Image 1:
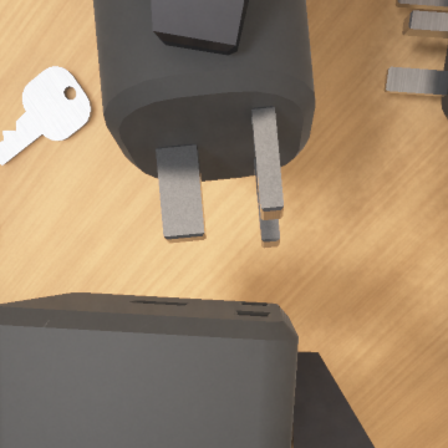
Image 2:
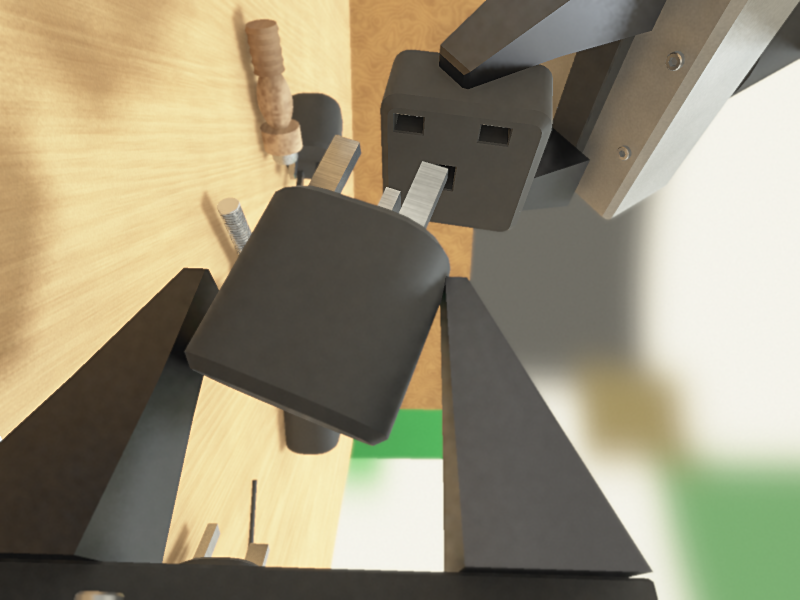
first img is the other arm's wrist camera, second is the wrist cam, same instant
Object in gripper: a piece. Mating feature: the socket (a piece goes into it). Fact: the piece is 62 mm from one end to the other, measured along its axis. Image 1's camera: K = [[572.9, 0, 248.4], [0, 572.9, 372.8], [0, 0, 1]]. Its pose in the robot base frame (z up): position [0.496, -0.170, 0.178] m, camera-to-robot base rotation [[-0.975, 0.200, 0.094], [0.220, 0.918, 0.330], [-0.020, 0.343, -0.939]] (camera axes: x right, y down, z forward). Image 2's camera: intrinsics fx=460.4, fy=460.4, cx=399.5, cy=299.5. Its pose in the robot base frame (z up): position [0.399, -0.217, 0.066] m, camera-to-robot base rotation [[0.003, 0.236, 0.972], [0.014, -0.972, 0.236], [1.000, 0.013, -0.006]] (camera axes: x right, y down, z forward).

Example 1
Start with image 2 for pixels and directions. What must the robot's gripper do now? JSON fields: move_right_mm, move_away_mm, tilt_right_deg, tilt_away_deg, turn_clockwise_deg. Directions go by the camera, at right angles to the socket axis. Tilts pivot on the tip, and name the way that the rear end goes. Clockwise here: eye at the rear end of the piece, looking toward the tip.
{"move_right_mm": 12.8, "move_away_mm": 1.4, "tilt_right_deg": 11, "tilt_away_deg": -10, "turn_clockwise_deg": 0}

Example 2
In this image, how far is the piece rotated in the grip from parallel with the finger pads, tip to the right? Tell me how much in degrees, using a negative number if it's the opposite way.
+20
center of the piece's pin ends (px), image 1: (223, 236)
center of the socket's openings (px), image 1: (200, 305)
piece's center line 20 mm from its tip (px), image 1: (214, 135)
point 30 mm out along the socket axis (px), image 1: (207, 127)
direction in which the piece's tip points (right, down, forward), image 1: [0.09, 1.00, -0.01]
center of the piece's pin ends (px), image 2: (393, 179)
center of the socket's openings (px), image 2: (447, 158)
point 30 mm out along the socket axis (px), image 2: (432, 246)
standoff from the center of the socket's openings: 13 mm
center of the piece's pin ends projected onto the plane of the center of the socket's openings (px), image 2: (402, 144)
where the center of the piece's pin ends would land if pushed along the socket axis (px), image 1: (220, 301)

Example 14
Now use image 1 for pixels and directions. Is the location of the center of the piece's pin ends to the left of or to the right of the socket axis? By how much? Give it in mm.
right, 4 mm

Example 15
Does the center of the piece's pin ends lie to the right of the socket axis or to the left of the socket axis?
right
